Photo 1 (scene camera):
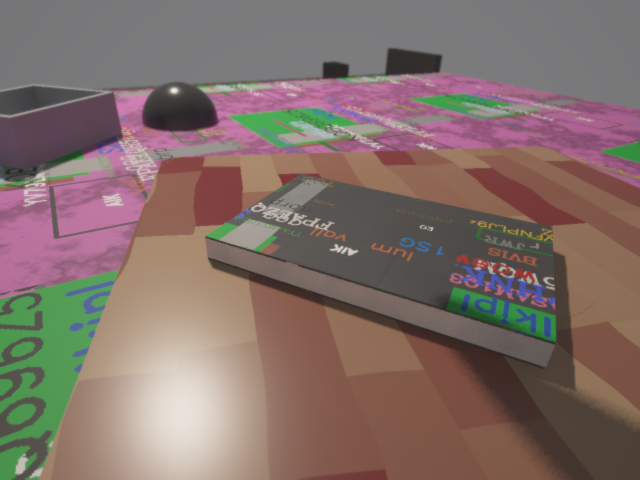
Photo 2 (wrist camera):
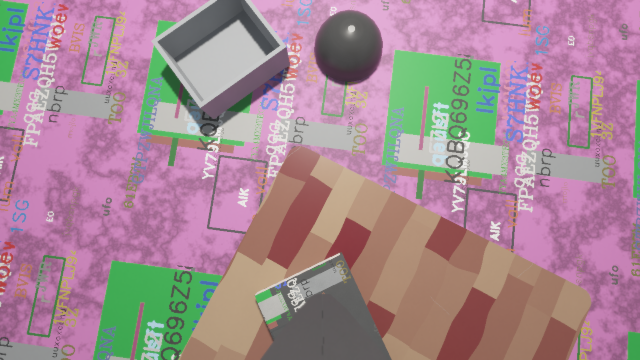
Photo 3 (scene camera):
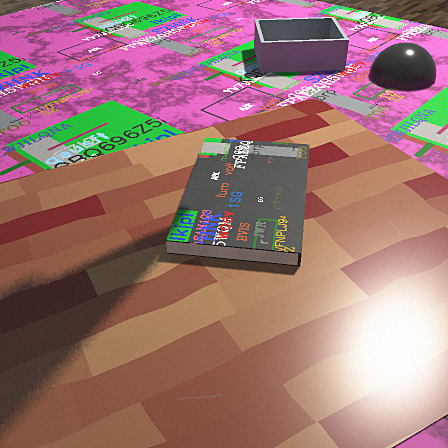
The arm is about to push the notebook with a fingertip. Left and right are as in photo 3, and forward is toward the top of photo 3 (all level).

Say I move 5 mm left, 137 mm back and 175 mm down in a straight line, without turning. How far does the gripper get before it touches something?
About 207 mm
